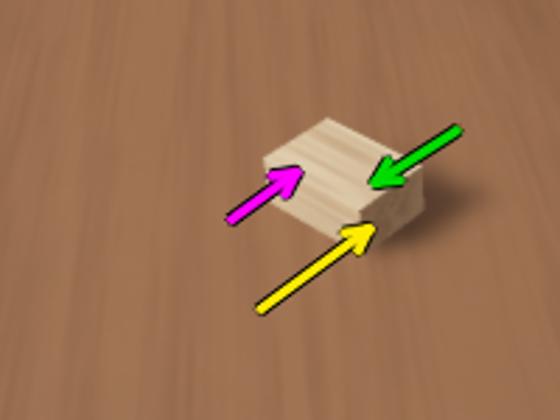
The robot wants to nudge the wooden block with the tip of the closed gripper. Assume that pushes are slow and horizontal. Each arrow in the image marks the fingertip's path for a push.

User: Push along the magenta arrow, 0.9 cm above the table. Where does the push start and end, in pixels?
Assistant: From (231, 219) to (296, 172)

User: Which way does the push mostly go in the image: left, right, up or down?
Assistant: right

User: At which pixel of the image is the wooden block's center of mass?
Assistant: (344, 184)

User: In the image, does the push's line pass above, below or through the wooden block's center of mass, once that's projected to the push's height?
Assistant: Above it

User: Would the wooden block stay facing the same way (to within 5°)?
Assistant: No
